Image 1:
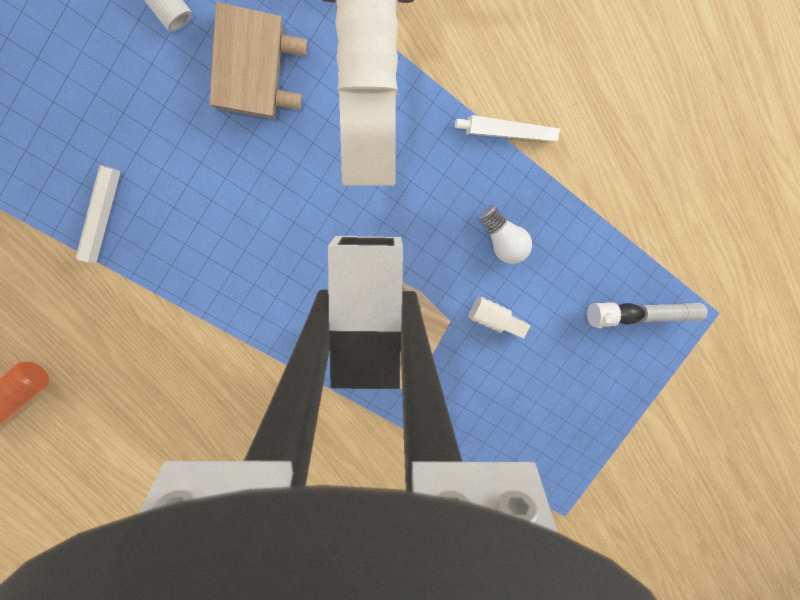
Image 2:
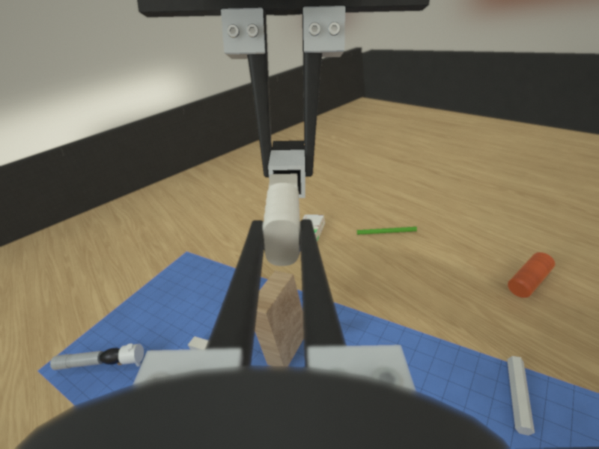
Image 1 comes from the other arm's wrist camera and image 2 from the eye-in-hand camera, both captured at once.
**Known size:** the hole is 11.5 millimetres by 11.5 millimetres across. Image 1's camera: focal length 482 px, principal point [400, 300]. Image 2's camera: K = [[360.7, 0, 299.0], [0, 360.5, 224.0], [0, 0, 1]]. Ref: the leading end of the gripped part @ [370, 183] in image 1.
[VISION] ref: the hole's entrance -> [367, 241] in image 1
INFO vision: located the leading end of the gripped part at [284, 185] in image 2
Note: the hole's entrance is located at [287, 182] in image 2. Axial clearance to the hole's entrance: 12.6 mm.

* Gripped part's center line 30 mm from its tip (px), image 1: [367, 21]
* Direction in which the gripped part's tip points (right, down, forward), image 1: [0.00, 0.96, 0.30]
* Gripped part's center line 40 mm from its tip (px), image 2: [281, 239]
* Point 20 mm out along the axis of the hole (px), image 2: [285, 204]
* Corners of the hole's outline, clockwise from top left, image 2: [273, 170], [300, 170], [300, 193], [275, 194]
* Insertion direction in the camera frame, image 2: [0.00, -0.54, 0.84]
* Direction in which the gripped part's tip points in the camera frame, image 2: [-0.02, -0.51, 0.86]
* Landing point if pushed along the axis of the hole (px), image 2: [285, 172]
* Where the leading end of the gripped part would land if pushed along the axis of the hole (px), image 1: [369, 244]
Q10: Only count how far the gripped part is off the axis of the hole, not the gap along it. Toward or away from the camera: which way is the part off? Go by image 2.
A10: Toward the camera
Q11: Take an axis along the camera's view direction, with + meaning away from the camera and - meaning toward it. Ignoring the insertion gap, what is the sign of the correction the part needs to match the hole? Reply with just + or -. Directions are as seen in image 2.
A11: +
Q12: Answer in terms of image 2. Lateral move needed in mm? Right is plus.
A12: 1.2 mm
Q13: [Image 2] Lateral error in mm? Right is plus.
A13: -1.2 mm
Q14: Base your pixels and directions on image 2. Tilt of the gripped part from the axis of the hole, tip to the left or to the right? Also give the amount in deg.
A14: Left, 1 degree
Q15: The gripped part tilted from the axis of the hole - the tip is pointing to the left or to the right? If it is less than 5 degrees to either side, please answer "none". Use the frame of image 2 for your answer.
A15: none
